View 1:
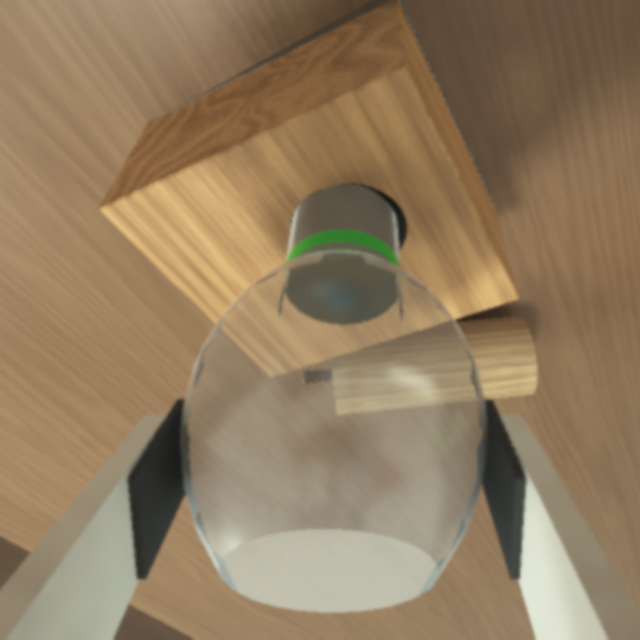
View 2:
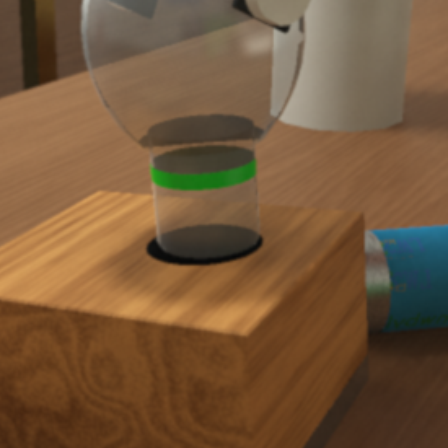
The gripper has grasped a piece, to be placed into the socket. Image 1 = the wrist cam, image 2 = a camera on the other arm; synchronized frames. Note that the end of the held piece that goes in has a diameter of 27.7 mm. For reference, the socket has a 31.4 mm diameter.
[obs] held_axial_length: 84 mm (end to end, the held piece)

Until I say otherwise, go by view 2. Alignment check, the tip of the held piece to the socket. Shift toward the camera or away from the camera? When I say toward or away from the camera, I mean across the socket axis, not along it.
Toward
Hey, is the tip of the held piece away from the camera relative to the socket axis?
Yes
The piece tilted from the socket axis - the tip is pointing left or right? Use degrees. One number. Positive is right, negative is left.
0
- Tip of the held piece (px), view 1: x=344, y=224
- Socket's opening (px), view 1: x=349, y=230
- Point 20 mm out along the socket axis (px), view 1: x=347, y=284
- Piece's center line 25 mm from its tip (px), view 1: x=341, y=293
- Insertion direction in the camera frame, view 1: [0.00, -0.64, 0.77]
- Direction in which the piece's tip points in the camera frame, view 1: [0.00, -0.64, 0.77]
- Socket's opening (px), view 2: x=204, y=243
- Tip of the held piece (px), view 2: x=209, y=240
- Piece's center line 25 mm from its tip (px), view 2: x=202, y=150
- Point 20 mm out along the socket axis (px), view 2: x=198, y=172
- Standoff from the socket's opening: 0.1 mm
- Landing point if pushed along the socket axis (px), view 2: x=209, y=240
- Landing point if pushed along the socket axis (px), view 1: x=344, y=223
